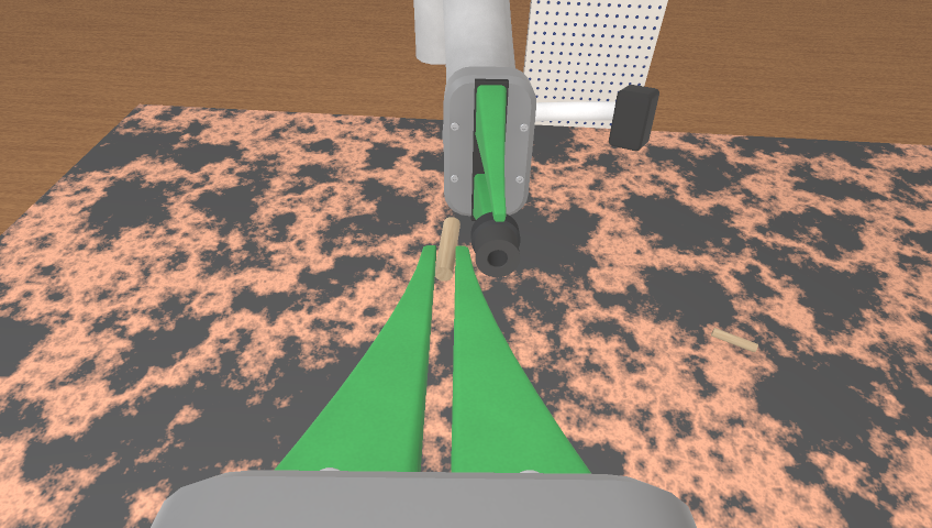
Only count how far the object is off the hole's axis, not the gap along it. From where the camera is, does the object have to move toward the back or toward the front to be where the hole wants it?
back

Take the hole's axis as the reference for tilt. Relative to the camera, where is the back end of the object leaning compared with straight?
Away from the camera

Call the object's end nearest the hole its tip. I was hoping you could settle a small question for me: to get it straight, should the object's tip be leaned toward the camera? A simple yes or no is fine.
No

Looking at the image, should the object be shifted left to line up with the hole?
No

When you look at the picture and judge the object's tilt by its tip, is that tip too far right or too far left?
The tip is too far right.
